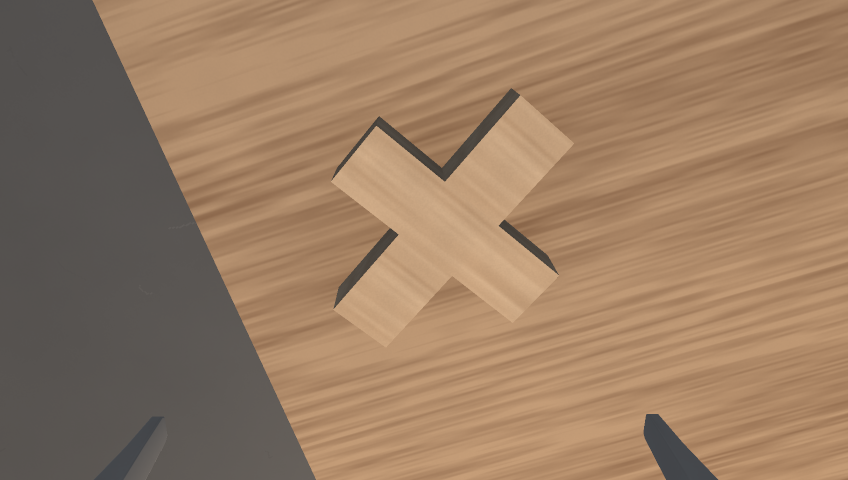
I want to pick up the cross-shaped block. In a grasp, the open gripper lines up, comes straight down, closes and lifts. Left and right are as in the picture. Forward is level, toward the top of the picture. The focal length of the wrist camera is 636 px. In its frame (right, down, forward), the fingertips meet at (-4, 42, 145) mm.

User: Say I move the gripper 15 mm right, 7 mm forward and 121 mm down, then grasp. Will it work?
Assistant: Yes.

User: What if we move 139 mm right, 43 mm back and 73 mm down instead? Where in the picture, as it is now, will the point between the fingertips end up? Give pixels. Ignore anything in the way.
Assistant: (792, 395)

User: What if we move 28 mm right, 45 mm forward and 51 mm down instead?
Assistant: (507, 176)

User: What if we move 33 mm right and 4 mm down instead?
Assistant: (549, 412)
